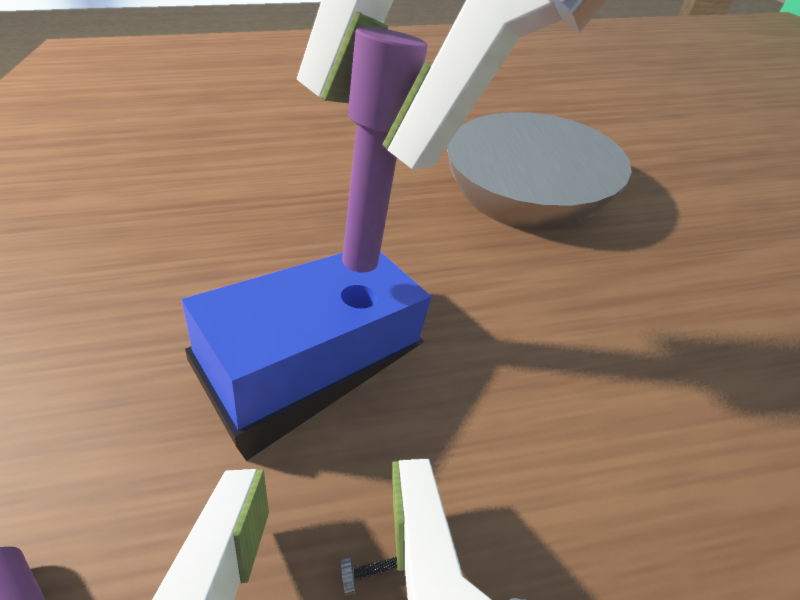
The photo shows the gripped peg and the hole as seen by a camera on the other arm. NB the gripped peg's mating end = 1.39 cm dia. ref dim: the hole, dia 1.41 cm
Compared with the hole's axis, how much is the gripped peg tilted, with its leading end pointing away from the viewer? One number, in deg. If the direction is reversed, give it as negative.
0.0
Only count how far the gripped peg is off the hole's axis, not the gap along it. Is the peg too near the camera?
No
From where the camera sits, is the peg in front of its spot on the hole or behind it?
behind
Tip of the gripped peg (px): (360, 263)
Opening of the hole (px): (359, 296)
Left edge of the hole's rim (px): (340, 293)
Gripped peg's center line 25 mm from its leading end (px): (368, 205)
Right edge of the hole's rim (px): (376, 299)
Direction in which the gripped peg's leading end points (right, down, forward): [-0.19, 0.75, 0.63]
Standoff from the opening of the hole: 10.0 mm
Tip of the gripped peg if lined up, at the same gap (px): (362, 276)
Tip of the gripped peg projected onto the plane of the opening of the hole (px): (357, 283)
